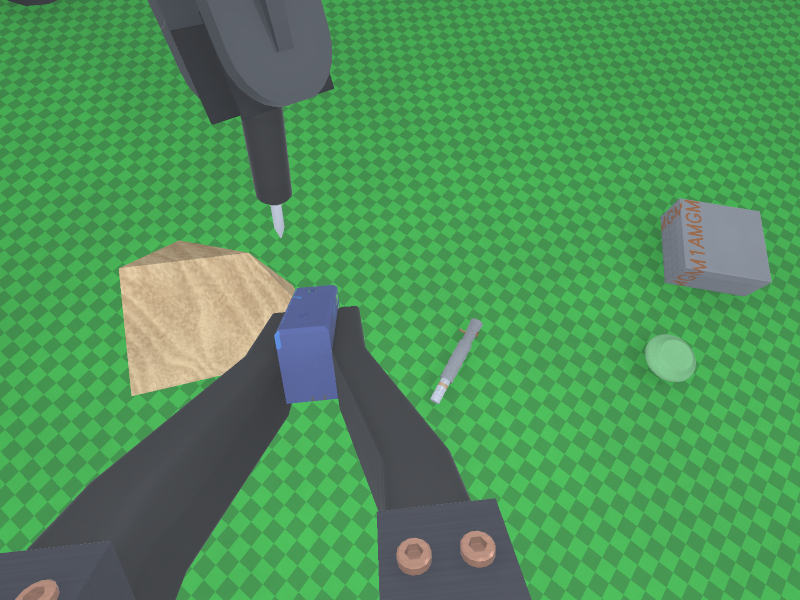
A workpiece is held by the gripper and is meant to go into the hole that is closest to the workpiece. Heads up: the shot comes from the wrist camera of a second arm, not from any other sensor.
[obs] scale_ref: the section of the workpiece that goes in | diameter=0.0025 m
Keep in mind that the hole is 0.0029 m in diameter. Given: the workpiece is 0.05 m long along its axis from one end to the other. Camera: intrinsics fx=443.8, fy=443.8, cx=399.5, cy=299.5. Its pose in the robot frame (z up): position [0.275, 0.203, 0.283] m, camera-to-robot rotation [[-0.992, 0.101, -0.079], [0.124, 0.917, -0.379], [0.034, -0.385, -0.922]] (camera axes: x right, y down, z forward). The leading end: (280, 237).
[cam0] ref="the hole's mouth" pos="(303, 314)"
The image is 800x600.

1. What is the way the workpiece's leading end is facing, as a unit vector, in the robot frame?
[0.10, 0.23, -0.97]

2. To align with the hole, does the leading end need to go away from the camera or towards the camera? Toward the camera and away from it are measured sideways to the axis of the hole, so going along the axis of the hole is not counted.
away

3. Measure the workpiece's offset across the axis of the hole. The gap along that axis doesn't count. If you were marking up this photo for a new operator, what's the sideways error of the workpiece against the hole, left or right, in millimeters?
Left, 2.7 mm

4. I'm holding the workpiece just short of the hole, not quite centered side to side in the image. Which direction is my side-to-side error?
Leftward.

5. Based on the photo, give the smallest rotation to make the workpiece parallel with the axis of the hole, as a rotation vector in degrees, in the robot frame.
[34, 4, 4]

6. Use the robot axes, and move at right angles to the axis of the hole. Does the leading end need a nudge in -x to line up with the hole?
yes

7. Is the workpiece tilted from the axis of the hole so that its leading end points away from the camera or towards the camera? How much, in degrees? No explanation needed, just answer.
34 degrees away

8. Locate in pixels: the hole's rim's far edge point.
(303, 313)

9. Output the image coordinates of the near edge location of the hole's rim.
(303, 316)

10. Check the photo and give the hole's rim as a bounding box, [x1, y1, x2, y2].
[298, 313, 308, 316]

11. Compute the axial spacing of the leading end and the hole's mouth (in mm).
23.1

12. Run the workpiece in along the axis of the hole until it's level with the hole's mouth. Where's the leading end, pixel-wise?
(294, 319)

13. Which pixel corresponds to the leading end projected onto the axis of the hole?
(291, 234)

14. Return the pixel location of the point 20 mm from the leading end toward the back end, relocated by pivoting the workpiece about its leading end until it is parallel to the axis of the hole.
(267, 157)

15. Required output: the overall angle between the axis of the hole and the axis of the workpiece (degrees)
34
